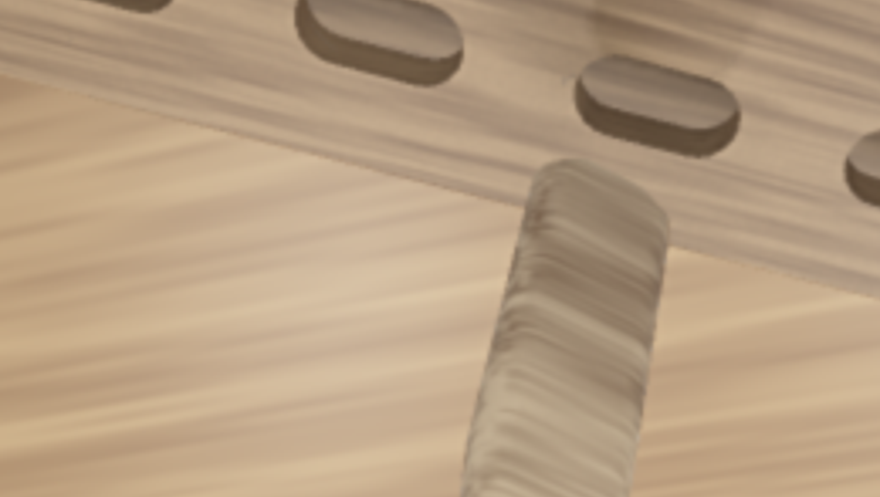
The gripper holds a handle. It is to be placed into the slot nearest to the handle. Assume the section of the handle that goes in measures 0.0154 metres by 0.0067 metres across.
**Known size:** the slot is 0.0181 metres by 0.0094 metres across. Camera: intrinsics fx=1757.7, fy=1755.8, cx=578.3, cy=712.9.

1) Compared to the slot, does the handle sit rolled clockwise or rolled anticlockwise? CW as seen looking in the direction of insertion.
clockwise
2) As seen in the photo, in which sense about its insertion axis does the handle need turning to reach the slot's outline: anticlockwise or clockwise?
anticlockwise
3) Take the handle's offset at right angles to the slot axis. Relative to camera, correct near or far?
Near
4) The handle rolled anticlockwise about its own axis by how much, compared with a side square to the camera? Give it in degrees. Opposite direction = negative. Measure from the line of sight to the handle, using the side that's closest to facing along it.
-17
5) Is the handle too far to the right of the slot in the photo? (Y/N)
N
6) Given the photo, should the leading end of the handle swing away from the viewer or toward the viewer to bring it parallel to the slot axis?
away
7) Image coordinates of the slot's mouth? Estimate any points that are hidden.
(657, 107)
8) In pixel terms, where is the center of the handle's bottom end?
(605, 187)
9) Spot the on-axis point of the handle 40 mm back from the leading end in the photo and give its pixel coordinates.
(556, 432)
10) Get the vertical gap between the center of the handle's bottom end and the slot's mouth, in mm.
10 mm
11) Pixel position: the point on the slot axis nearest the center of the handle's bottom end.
(651, 155)
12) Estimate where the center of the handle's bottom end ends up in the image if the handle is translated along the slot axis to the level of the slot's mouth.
(613, 138)
